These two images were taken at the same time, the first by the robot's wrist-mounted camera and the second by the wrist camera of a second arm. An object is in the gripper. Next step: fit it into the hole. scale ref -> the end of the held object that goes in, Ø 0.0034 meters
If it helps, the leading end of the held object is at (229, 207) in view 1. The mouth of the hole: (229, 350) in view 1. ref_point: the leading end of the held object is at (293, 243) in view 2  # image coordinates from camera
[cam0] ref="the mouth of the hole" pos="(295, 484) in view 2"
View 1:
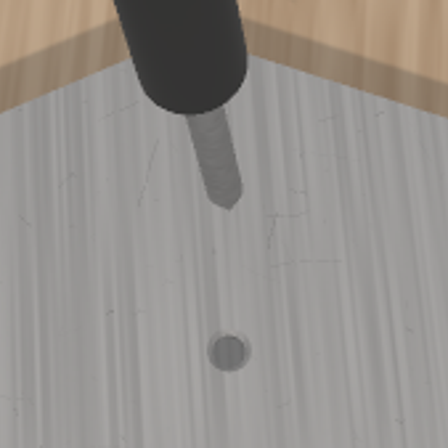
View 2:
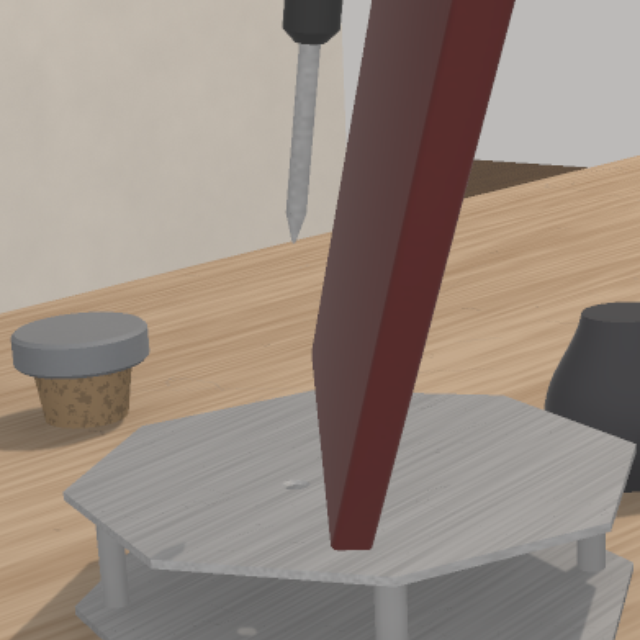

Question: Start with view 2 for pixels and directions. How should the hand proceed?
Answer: Swing the object's back end 7.2 deg left and 5.3 deg away from the camera, pivoting on its tip. Shift the object 2 mm left and 2 mm away from the camera. Then slide it straight in.
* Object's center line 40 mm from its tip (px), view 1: (185, 35)
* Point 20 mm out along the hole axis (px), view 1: (242, 292)
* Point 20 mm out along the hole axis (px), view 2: (289, 375)
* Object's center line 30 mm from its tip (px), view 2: (308, 58)
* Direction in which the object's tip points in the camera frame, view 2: [-0.02, 0.90, 0.43]
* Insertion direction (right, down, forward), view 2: [0.10, 0.94, 0.33]
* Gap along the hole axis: 43 mm
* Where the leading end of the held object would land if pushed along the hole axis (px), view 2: (306, 488)
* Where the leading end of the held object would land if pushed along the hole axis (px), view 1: (202, 345)

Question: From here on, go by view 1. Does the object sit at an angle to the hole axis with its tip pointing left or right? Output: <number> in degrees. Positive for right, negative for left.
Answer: +8.5
